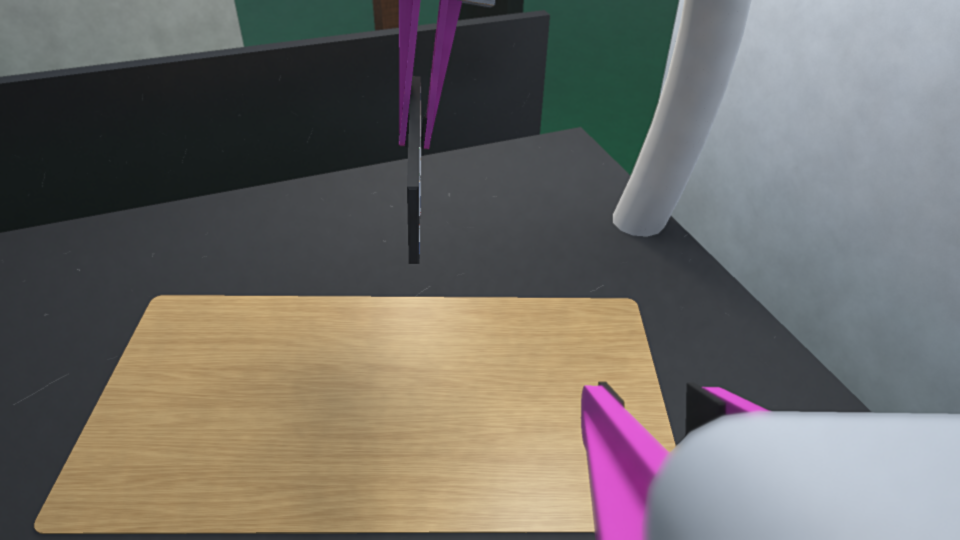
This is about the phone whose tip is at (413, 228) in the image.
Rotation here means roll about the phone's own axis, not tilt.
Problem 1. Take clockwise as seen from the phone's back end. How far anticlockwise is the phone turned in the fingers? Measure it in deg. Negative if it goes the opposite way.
-7

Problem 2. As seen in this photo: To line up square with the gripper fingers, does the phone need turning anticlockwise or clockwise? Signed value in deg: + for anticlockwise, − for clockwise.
-7

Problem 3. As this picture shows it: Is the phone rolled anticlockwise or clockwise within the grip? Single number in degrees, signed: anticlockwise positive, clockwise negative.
7
